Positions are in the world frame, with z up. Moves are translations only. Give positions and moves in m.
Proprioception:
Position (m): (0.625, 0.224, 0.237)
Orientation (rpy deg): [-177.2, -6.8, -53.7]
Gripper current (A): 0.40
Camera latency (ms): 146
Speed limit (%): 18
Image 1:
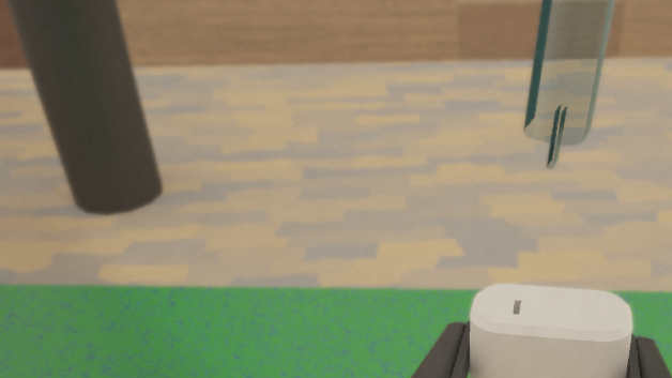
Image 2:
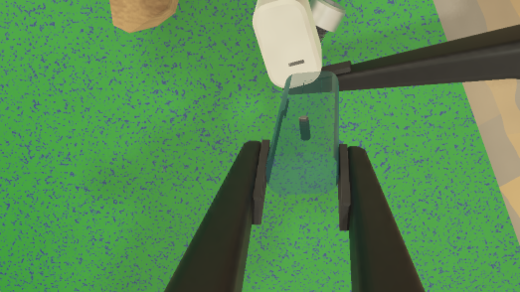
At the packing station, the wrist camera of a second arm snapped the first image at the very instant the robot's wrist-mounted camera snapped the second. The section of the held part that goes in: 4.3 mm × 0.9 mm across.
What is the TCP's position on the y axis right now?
0.224
